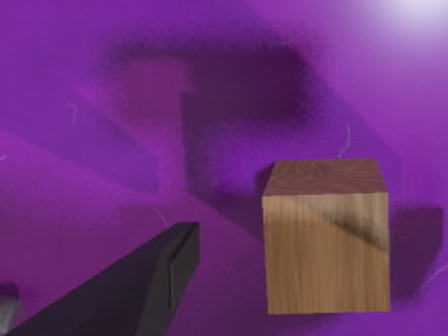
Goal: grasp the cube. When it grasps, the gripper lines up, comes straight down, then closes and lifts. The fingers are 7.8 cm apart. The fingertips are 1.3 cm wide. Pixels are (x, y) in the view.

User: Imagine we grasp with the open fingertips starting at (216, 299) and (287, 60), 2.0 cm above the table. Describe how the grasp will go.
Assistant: It slips out as the fingers close.
